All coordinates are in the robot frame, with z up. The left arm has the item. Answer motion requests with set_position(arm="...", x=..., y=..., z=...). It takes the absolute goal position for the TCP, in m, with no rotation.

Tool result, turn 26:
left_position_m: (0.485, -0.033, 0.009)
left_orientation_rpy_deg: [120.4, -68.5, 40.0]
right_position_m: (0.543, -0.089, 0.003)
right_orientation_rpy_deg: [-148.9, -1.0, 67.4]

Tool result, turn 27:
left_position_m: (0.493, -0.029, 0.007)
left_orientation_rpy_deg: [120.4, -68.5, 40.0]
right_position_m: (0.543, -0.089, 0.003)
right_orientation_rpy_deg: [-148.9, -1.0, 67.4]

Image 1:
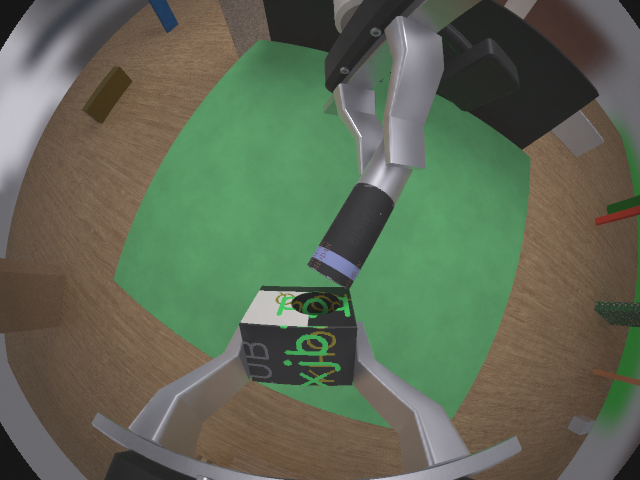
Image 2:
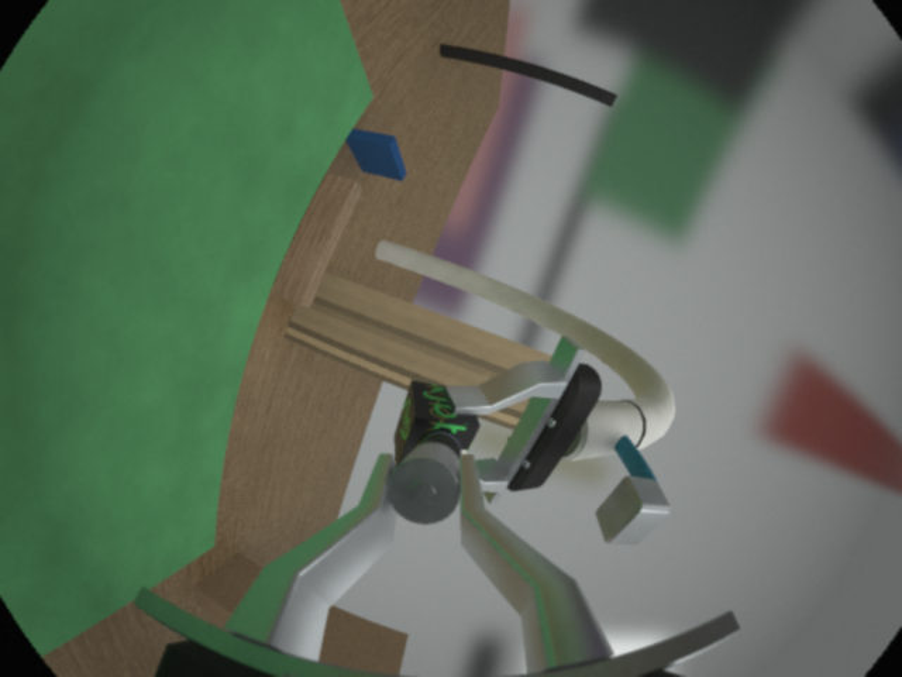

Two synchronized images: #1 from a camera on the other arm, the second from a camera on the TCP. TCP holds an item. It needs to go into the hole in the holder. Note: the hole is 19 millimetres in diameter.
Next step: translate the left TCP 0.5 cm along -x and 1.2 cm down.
set_position(arm="left", x=0.488, y=-0.029, z=-0.005)
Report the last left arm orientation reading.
[120.4, -68.5, 40.0]
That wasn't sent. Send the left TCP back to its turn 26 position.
set_position(arm="left", x=0.485, y=-0.033, z=0.009)
